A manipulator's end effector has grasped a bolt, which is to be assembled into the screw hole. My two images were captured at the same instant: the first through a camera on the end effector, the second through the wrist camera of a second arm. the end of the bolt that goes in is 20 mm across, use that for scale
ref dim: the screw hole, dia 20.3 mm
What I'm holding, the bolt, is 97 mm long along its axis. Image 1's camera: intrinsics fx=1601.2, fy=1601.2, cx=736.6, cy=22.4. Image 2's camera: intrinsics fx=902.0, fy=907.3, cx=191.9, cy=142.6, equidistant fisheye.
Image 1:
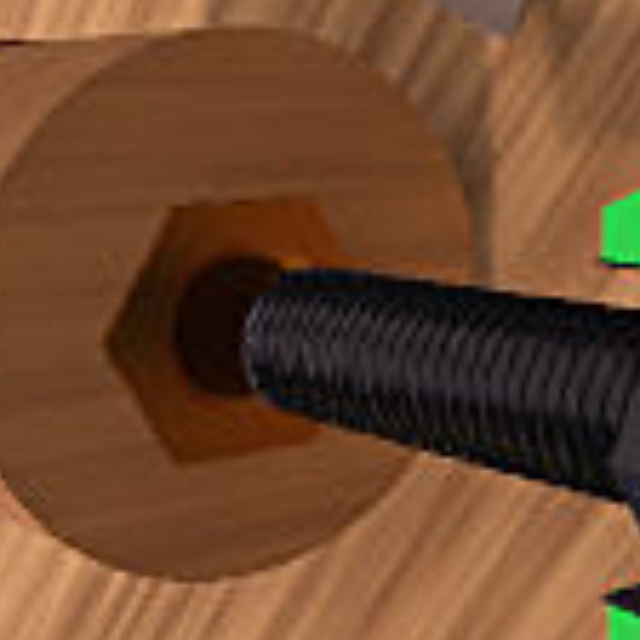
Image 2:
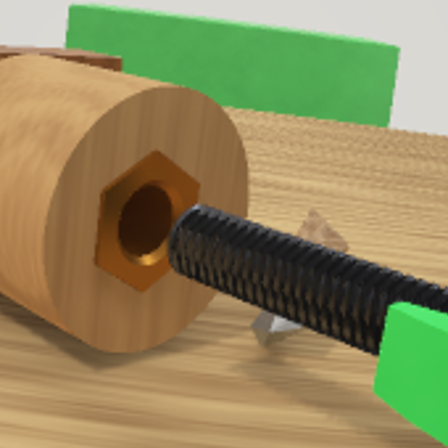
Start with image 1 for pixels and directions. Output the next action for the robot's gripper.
It's lined up and straight, so push it straight in.

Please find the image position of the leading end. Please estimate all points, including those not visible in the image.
(307, 339)

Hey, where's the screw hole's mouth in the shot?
(248, 327)

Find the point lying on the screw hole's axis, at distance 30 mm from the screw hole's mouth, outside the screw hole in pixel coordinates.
(361, 350)

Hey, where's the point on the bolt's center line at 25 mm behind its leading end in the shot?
(411, 360)

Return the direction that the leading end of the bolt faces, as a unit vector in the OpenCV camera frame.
[-0.69, 0.04, 0.72]

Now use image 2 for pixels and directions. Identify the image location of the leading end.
(192, 239)

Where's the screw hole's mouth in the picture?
(151, 223)

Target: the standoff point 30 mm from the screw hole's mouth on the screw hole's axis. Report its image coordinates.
(230, 254)

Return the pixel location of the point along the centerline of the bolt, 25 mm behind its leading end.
(264, 267)

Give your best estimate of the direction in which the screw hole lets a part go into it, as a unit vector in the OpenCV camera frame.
[-0.70, -0.20, 0.69]

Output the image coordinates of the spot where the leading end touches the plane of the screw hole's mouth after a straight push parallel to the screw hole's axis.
(151, 223)

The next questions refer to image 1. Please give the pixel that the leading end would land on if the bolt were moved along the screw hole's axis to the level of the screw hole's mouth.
(248, 327)
